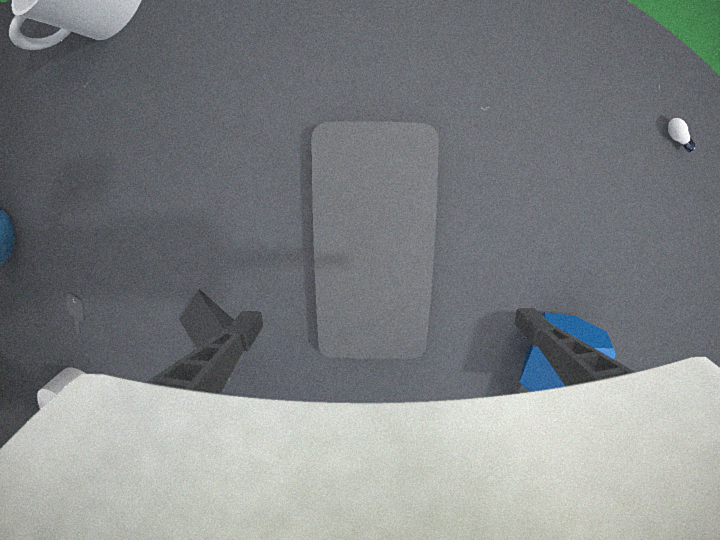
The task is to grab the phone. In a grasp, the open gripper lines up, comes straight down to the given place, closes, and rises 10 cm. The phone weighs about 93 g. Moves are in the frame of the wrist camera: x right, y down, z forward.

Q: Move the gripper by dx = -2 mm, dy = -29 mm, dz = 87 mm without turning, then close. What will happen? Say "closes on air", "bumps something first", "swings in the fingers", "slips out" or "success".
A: success

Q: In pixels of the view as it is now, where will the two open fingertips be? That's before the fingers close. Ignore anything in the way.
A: (298, 256) and (454, 255)

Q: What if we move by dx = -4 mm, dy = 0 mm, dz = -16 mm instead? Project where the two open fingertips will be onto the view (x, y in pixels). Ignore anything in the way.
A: (240, 325) and (525, 322)

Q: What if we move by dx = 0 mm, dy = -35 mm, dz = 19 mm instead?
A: (273, 237) and (497, 236)
